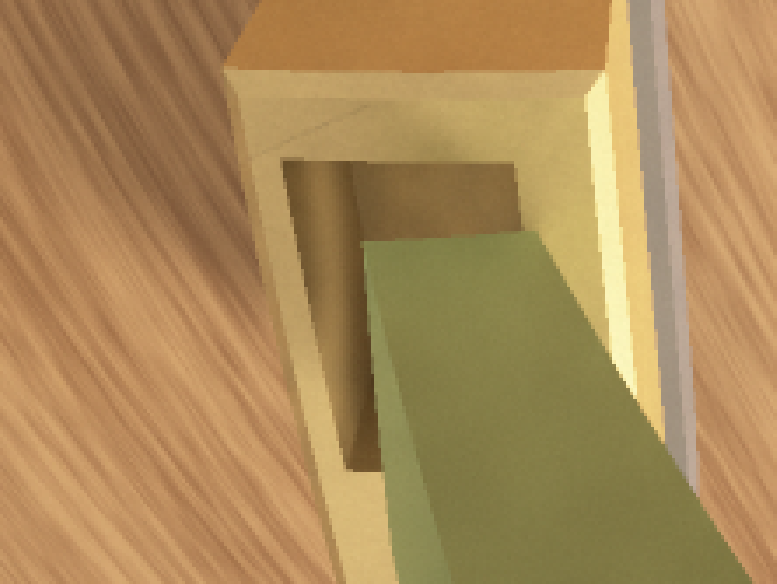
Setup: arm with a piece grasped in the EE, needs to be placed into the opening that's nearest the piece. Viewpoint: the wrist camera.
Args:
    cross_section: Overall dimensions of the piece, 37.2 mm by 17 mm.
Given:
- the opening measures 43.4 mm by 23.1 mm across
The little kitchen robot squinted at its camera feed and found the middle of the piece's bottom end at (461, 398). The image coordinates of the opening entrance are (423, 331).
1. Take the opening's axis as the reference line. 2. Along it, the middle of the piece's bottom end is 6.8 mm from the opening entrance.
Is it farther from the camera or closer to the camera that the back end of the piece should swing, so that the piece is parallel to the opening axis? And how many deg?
farther, 17°
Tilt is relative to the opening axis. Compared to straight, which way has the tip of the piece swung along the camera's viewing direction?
Away from the camera
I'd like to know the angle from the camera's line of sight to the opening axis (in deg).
40°
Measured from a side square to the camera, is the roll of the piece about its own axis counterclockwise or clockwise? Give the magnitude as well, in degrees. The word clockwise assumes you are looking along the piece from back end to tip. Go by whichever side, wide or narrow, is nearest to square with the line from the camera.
clockwise, 12°
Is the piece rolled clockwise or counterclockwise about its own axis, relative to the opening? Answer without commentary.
clockwise
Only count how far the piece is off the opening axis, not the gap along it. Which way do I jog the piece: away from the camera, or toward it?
toward
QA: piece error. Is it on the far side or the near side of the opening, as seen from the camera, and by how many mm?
Far side, 2.5 mm
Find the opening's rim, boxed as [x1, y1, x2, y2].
[280, 159, 556, 476]
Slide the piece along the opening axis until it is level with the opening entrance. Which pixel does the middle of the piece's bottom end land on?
(469, 358)
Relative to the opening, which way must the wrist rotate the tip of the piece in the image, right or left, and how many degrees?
Right, 12 degrees
